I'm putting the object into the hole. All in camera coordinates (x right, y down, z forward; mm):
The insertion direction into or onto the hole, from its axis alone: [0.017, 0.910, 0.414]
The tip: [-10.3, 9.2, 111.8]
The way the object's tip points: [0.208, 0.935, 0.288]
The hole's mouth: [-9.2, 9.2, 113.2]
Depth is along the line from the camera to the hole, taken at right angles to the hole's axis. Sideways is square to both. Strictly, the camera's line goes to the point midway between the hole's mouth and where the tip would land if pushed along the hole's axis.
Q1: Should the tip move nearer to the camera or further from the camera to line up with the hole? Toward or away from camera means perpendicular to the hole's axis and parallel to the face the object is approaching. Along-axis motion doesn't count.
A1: further

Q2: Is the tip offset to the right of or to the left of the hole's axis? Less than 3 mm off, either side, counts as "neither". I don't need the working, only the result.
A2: neither

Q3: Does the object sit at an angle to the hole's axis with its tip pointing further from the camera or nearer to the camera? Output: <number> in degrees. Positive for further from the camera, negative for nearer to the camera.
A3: -8

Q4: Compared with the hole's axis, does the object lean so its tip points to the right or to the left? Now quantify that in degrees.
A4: 10° right
